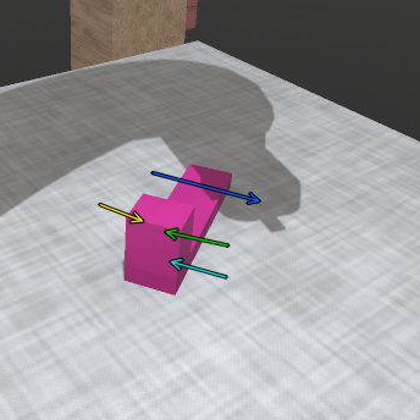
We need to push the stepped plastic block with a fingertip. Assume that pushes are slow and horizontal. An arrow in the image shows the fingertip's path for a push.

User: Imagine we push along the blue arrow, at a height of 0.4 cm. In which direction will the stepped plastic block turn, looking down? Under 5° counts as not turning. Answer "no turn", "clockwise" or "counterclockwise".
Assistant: clockwise
